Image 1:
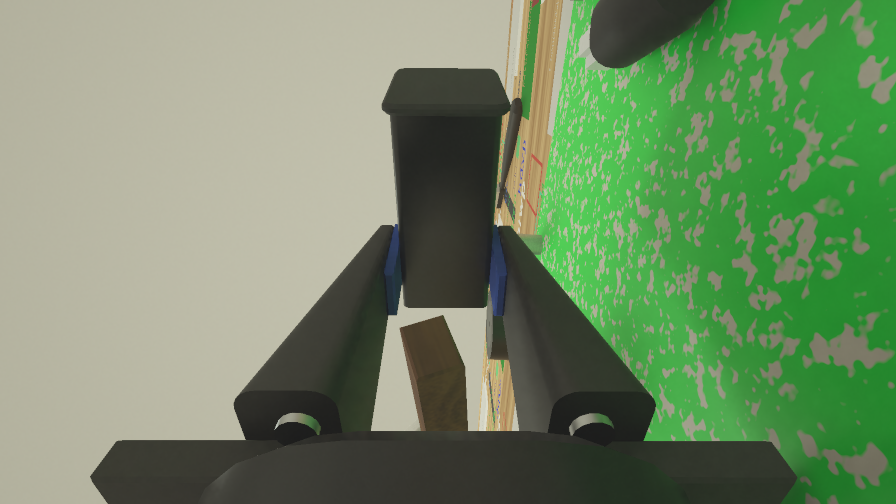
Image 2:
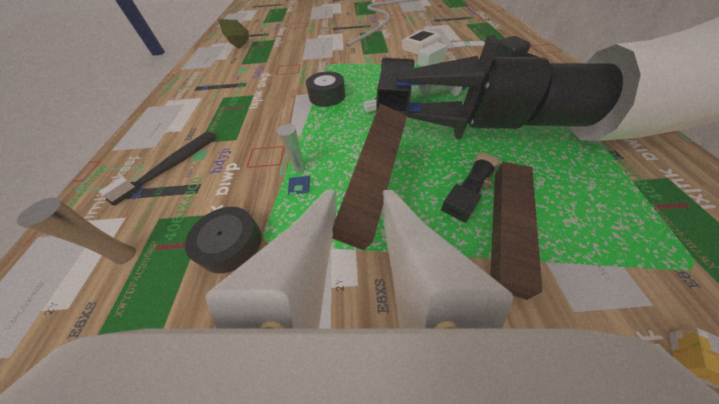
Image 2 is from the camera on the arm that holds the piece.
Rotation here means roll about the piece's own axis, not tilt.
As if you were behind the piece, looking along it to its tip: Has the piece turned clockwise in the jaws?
Yes
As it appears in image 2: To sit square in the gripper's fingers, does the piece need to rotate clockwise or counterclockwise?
Counterclockwise
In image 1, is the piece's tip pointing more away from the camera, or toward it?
Toward
